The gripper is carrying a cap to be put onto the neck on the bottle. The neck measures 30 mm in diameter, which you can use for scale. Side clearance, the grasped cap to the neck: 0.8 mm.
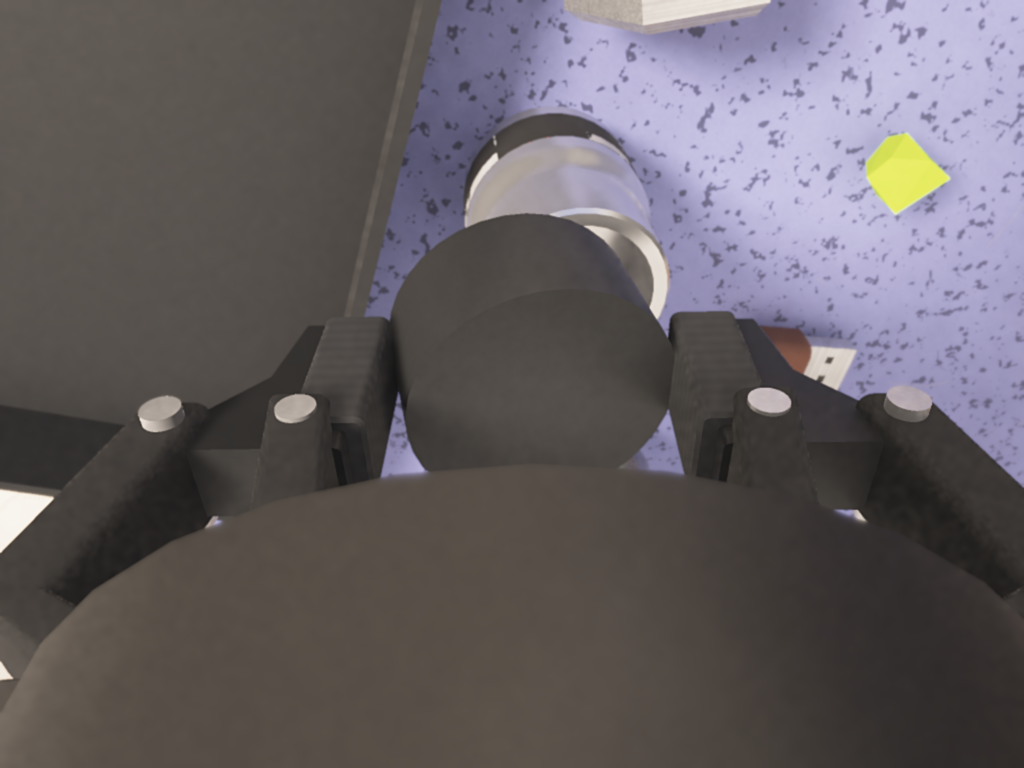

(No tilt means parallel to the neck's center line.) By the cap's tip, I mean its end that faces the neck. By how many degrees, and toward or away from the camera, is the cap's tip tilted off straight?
4 degrees, toward the camera.
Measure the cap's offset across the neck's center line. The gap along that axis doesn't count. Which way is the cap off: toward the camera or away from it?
Toward the camera, 5.1 mm.
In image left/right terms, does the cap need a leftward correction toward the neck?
No
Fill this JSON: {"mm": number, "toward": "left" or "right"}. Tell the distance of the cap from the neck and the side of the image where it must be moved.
{"mm": 10.8, "toward": "right"}
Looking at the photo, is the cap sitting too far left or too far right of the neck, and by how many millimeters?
Too far left, 10.8 mm
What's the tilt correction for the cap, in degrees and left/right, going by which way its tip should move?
7° right
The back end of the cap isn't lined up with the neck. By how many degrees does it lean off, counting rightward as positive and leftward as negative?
+7°
